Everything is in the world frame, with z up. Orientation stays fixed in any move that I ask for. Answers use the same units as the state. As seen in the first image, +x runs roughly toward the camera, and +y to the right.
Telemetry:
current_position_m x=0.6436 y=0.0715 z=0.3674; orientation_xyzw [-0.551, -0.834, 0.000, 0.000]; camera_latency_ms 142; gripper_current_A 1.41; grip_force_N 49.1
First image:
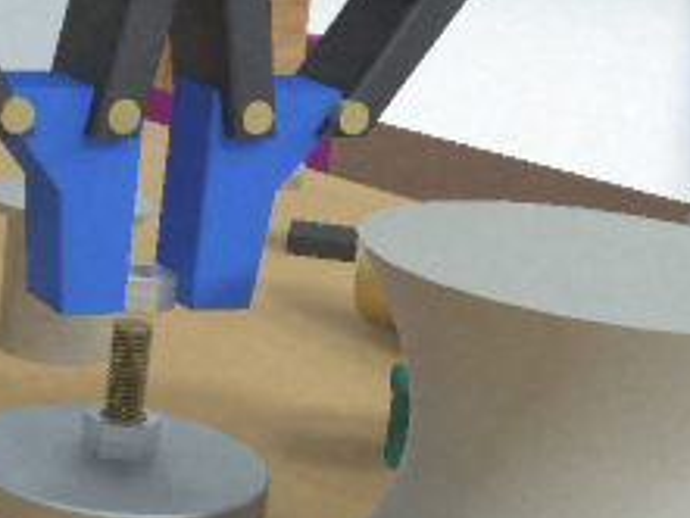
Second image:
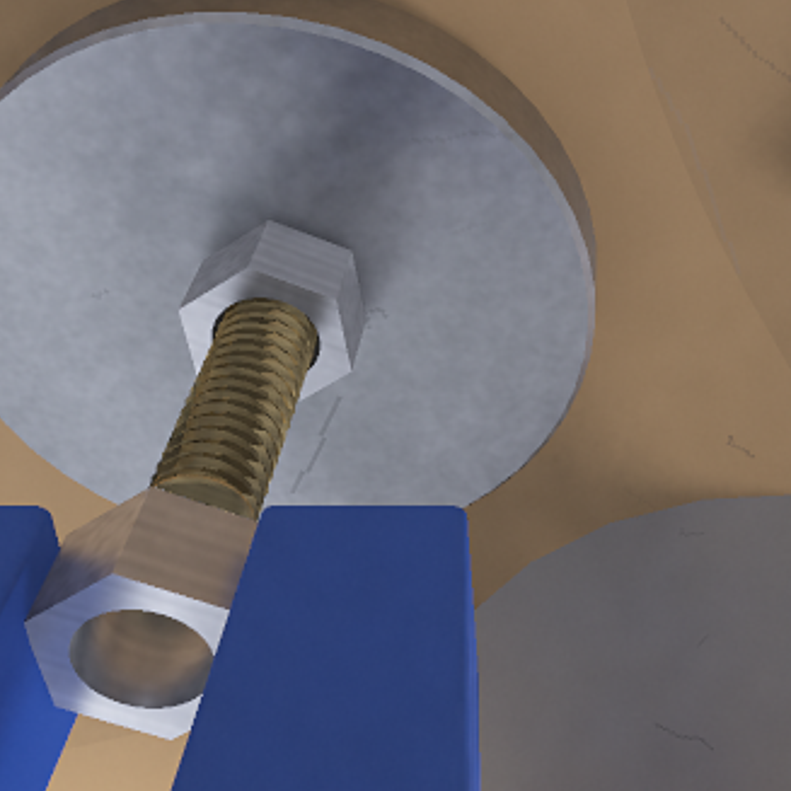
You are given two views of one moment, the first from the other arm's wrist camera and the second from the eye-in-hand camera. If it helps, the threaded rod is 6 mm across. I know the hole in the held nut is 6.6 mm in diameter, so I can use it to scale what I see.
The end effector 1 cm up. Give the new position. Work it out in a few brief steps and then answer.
Now at x=0.6436 y=0.0715 z=0.3674
Move by x=0.0000 y=0.0000 z=0.0100
x: 0.6436 + 0.0000 = 0.6436
y: 0.0715 + 0.0000 = 0.0715
z: 0.3674 + 0.0100 = 0.3774
So: x=0.6436 y=0.0715 z=0.3774

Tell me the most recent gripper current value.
1.41 A
